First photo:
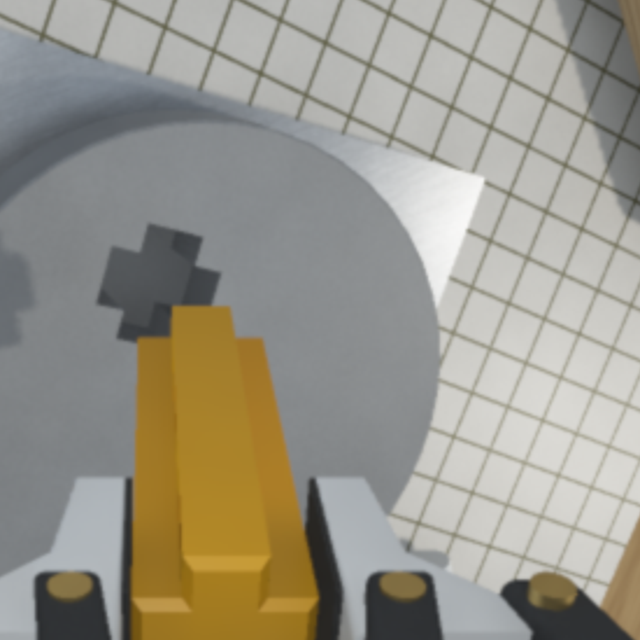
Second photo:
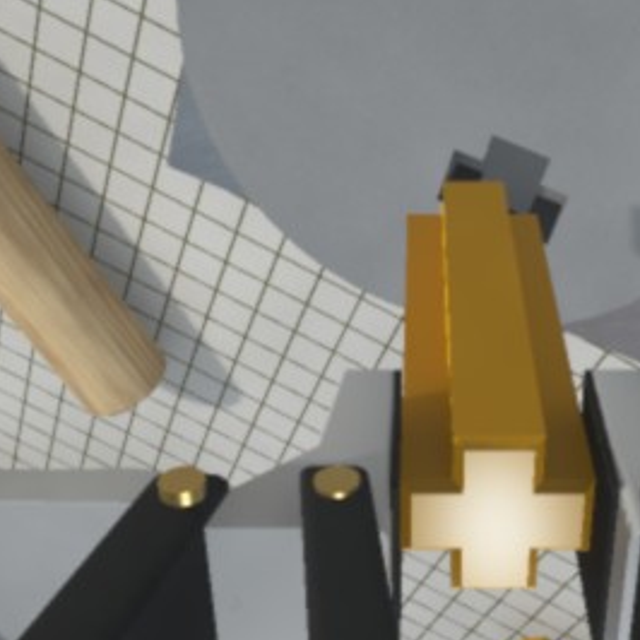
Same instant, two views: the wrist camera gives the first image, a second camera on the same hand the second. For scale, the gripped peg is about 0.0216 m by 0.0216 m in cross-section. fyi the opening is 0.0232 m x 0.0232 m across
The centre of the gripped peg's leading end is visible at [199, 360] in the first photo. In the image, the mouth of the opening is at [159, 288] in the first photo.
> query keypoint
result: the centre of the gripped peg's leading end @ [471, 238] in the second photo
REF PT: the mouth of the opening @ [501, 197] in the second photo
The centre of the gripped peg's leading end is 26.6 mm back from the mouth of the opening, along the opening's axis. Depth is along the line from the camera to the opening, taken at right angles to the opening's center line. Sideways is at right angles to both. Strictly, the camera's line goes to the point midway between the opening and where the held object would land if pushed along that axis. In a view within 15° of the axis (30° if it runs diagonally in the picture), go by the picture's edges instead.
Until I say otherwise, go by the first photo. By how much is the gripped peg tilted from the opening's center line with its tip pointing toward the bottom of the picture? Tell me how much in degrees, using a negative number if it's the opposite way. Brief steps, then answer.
Tip at [199, 360]
50 mm back along its center line: [213, 514]
If it were straight, that would be at [313, 471]
The difference has a component of 37.9 px toward the bottom of the picture
At about 6.65 px/mm, that's 37.9 / 6.65 = 5.7 mm
Its back end leans asin(5.7 / 50) = 7° that way, so its tip points toward the top of the picture
=> -7
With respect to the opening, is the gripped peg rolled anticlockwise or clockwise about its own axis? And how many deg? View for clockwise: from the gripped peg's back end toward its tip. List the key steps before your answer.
Across its tip, its midline runs from [144, 360] to [253, 360]
Matched to the opening, that would run from [147, 345] to [250, 375]
So it's rolled about 18° anticlockwise
=> 18° anticlockwise
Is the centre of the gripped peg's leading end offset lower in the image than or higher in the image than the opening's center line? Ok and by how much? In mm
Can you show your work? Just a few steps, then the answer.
Tip at [199, 360], opening at [159, 288]
Gap along the axis ≈ 26.6 mm
Pushed straight in, it lands at [157, 319]
Its miss has a component of 31.5 px toward the bottom of the picture
Scale that way ≈ 4.98 px/mm
Offset = 31.5 / 4.98 = 6.3 mm
=> 6.3 mm lower
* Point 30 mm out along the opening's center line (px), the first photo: [208, 331]
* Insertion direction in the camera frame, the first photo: [-0.27, -0.38, 0.88]
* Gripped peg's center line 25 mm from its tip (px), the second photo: [477, 306]
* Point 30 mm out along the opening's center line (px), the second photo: [462, 279]
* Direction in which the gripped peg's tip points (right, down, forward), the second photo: [0.00, -0.50, 0.86]
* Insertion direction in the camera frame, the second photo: [0.27, -0.57, 0.77]
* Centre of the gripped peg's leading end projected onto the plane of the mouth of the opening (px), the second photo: [505, 168]
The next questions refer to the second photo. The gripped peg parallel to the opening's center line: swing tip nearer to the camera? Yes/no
Yes
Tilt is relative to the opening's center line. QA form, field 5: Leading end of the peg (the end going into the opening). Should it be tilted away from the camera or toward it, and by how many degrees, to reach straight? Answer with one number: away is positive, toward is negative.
-12°
